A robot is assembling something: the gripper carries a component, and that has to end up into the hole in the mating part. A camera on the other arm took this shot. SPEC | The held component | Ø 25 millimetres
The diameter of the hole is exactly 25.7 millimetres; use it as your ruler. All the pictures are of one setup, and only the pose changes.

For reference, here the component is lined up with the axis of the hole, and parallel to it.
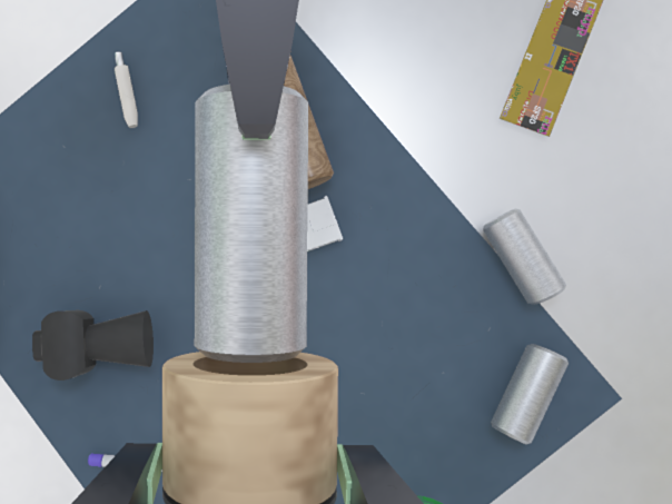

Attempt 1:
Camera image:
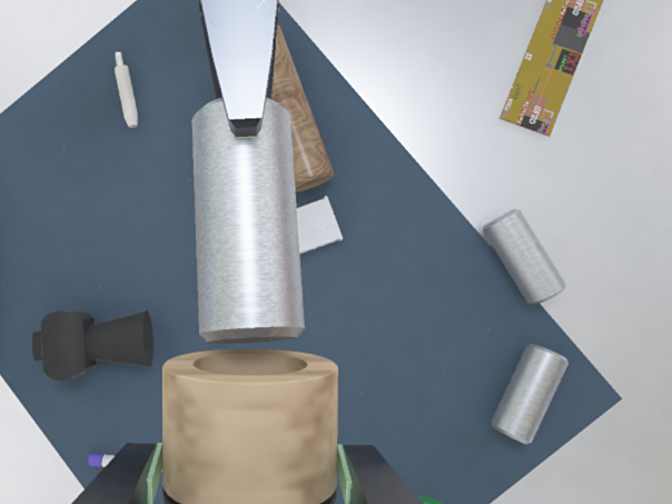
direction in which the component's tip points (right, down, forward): [0.05, 0.98, -0.19]
